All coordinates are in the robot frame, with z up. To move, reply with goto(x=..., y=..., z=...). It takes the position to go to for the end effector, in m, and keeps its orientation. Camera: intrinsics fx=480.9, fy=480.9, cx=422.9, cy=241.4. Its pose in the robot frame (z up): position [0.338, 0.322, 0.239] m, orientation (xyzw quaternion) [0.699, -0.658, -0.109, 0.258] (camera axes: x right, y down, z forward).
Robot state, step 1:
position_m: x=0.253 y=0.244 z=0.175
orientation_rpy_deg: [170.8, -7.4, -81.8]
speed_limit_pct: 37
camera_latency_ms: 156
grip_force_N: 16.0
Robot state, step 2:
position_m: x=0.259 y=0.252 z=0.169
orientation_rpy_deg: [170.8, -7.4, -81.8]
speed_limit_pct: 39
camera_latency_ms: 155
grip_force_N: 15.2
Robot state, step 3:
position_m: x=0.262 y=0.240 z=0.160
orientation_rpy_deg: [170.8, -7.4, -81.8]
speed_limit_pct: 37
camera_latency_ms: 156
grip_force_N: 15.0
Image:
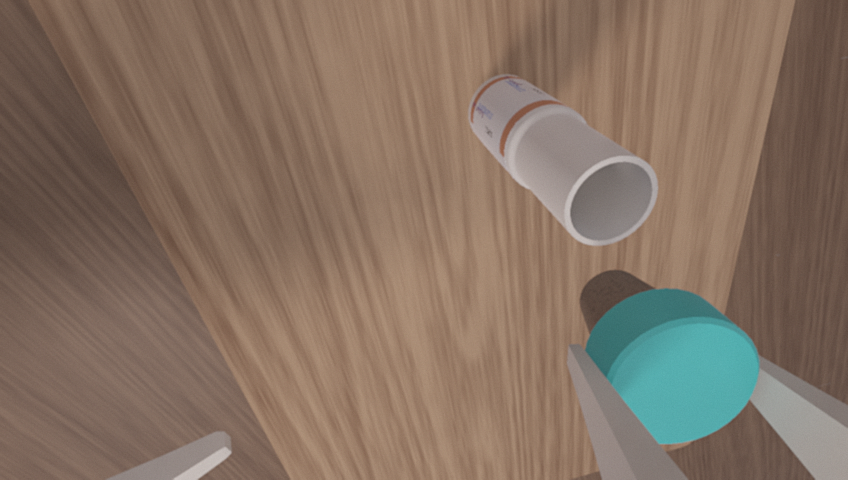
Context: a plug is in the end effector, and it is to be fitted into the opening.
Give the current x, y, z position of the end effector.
x=0.262 y=0.240 z=0.160
